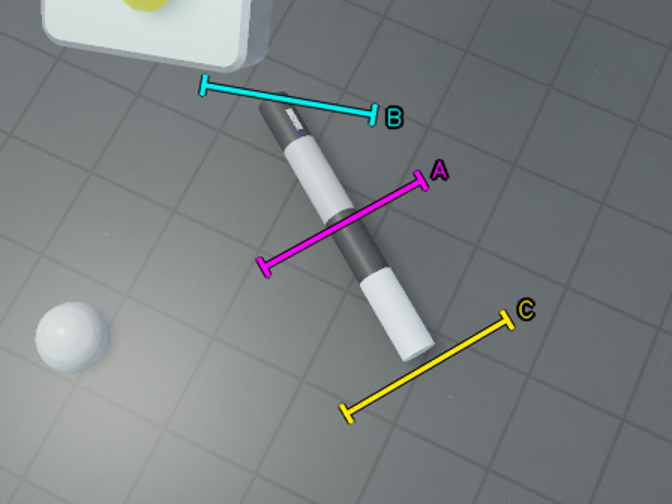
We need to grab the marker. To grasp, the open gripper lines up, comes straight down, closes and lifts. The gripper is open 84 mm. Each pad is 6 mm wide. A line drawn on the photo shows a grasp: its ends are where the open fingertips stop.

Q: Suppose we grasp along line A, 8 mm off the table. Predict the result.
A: It's held firmly, and lifts cleanly.
